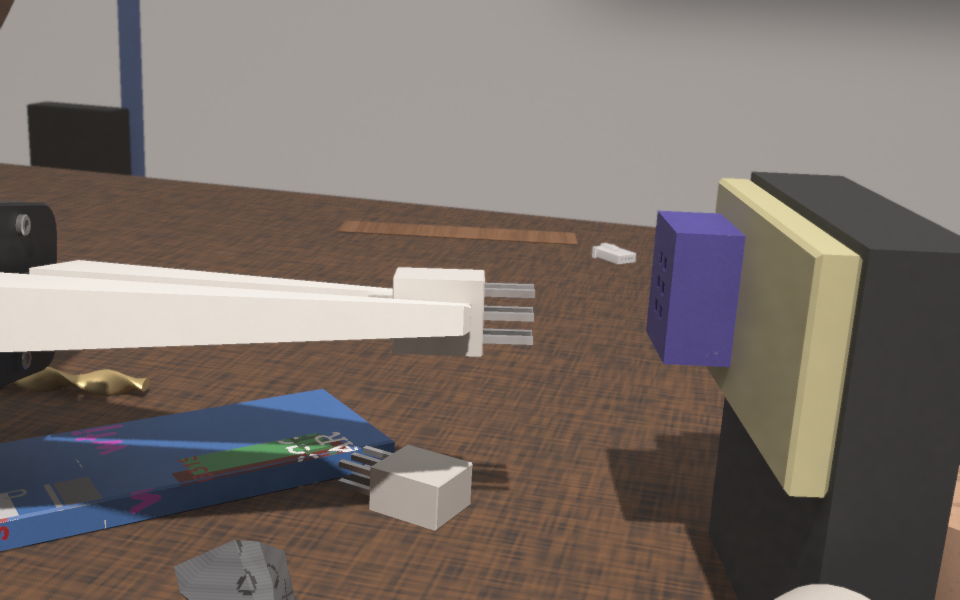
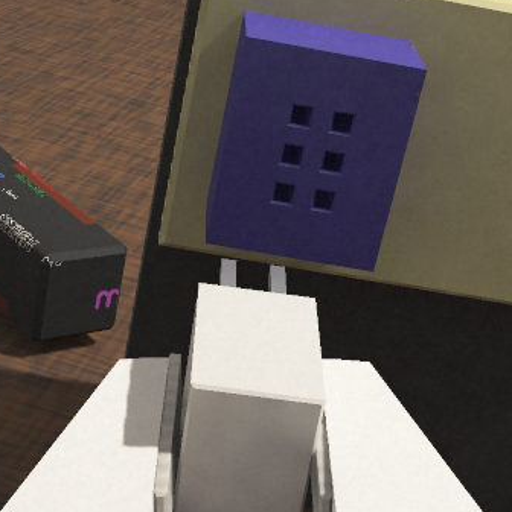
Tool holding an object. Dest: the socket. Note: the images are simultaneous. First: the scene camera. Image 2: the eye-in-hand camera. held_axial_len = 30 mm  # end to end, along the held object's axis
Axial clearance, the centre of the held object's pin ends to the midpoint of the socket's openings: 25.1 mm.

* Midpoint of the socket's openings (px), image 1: (660, 285)
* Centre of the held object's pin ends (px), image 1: (533, 314)
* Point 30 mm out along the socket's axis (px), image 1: (514, 278)
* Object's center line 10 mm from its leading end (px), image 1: (486, 312)
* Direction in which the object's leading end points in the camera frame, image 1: [1.00, 0.03, 0.00]
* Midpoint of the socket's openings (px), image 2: (312, 159)
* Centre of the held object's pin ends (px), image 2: (245, 311)
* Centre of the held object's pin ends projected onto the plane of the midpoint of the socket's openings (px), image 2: (241, 220)
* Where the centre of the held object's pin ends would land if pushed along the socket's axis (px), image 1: (650, 319)
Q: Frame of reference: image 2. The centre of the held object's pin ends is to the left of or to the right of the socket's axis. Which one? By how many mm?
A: 10 mm left
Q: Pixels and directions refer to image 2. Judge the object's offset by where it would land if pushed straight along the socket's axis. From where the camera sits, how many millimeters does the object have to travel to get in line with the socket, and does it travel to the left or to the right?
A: 10 mm, to the right
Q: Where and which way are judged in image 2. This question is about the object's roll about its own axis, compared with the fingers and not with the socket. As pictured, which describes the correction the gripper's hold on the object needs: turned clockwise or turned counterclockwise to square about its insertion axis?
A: It needs to be turned counterclockwise.
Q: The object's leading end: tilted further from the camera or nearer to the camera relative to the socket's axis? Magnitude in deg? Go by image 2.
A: 0.7° nearer
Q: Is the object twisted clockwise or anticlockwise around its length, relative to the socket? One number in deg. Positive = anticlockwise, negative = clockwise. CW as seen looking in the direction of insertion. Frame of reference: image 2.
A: +2.7
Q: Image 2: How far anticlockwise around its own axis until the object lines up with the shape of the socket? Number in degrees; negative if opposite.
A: -2.7
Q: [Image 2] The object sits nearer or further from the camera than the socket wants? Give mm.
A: Further, 7 mm.
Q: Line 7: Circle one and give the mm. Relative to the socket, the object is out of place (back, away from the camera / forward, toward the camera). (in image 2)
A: Back, away from the camera, 7 mm
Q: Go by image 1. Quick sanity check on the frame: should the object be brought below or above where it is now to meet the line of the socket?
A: Above
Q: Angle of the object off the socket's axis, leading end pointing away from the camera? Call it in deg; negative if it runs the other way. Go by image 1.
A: -1.4
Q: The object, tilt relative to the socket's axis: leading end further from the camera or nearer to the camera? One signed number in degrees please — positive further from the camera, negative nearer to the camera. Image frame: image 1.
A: -1.4
